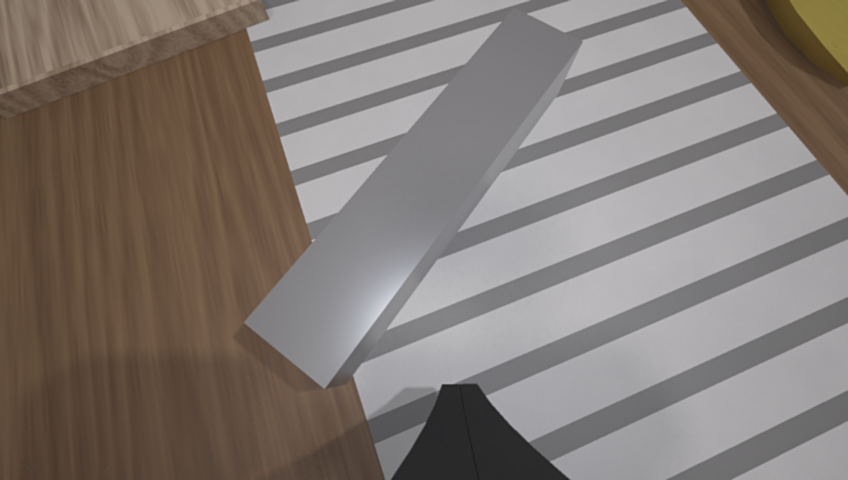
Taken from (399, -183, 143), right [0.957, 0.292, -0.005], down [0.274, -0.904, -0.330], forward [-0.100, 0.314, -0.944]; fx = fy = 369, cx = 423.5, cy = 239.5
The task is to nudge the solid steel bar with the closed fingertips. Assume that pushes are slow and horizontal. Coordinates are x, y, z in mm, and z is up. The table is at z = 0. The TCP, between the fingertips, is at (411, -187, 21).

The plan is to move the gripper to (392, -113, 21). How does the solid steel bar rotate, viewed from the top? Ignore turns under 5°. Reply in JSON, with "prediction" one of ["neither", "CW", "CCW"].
{"prediction": "neither"}

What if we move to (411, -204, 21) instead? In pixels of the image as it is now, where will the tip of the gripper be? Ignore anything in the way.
(443, 457)

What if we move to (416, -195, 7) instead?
(466, 421)
